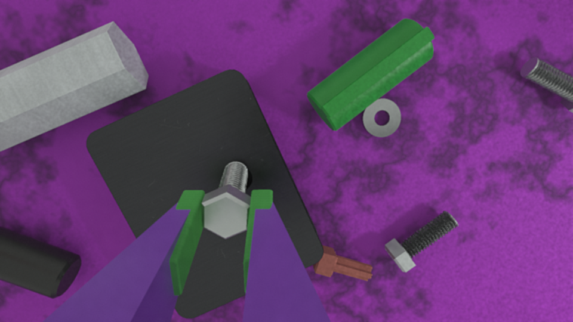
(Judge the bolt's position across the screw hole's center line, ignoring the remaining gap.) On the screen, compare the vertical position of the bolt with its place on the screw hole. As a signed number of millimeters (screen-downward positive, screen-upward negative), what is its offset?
-4.5 mm

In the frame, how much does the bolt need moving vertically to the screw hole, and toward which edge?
4.5 mm, toward the bottom edge

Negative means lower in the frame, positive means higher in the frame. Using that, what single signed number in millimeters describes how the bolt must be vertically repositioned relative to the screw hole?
-4.5 mm

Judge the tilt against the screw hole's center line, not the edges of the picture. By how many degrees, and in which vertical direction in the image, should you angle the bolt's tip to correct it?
15° down

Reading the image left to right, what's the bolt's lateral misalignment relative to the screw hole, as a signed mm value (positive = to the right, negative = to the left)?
-1.1 mm
